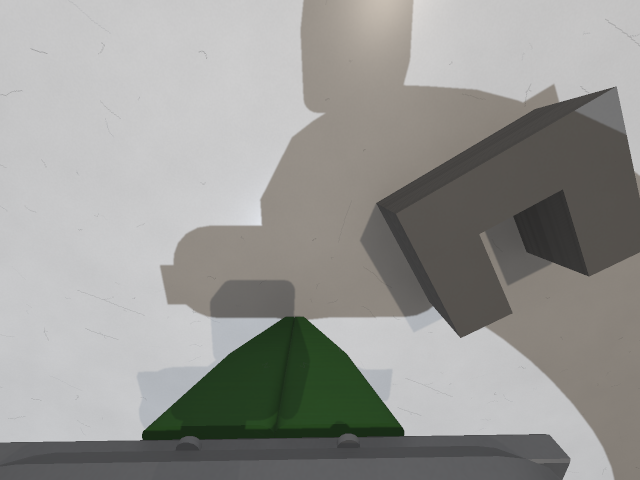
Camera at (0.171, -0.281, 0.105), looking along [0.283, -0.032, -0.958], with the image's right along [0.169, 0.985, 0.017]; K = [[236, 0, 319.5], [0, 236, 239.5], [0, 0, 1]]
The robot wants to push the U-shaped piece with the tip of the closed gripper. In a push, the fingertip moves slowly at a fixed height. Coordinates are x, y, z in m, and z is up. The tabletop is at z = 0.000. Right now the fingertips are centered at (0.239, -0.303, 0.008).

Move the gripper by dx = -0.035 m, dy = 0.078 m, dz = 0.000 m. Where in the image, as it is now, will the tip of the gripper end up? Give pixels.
(458, 226)

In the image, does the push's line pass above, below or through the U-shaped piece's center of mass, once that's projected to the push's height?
Through it

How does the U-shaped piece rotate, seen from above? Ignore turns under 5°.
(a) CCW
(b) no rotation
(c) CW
b
